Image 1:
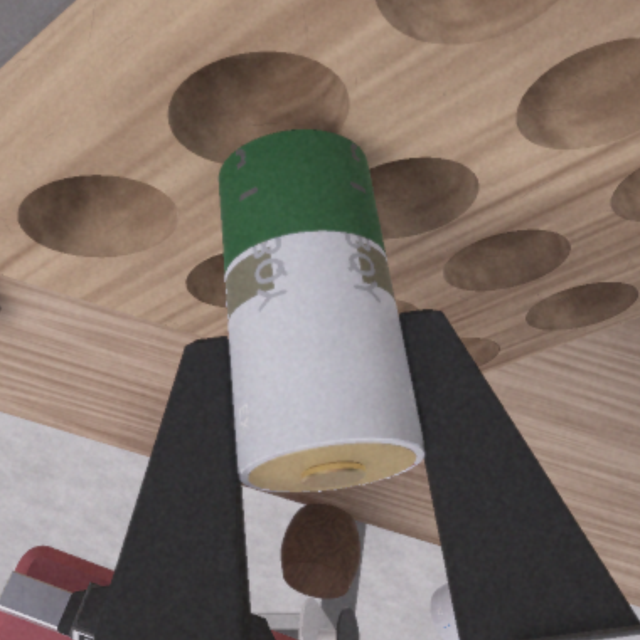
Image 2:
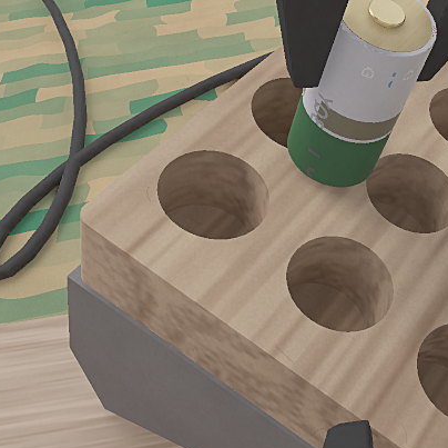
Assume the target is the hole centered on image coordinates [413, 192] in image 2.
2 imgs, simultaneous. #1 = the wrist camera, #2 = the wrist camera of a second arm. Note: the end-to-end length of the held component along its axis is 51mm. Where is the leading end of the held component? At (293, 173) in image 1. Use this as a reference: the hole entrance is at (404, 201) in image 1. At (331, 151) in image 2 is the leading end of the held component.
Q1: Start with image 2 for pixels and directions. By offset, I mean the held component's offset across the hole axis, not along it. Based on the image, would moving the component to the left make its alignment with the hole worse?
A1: Yes

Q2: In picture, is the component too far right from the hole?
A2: No
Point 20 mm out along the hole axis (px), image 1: (425, 295)
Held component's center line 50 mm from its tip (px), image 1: (332, 469)
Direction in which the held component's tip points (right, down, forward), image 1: [-0.11, -0.82, 0.56]
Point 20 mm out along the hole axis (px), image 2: (438, 148)
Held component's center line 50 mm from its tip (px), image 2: (385, 15)
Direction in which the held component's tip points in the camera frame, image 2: [-0.33, 0.52, 0.79]
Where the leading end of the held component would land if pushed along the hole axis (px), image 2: (330, 154)
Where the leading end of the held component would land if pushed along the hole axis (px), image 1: (292, 166)
